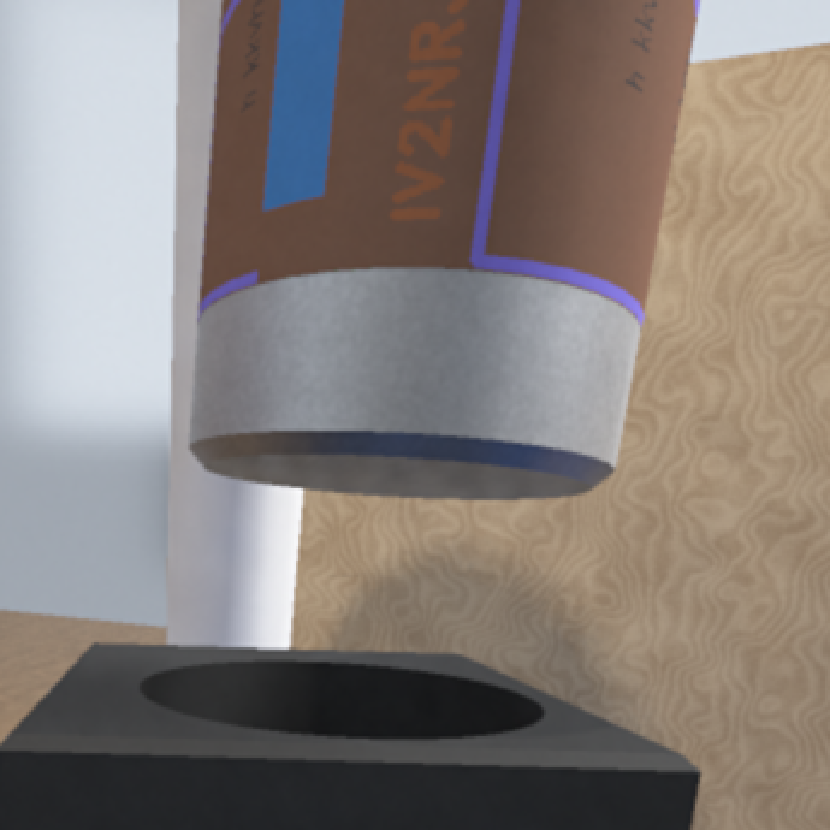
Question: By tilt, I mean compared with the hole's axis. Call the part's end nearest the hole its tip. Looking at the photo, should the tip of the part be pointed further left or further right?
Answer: It should be pointed further right.
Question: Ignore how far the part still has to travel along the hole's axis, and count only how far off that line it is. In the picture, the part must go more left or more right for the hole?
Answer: More left
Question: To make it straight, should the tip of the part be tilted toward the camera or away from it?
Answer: The tip should be tilted 2° away from the camera.
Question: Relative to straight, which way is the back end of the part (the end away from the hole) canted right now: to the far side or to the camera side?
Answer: Far side
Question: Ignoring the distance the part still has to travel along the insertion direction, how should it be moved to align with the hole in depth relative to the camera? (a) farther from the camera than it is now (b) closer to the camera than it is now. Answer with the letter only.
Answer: a
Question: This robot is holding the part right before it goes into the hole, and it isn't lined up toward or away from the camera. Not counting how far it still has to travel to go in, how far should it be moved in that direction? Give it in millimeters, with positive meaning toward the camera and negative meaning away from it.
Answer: -6 mm
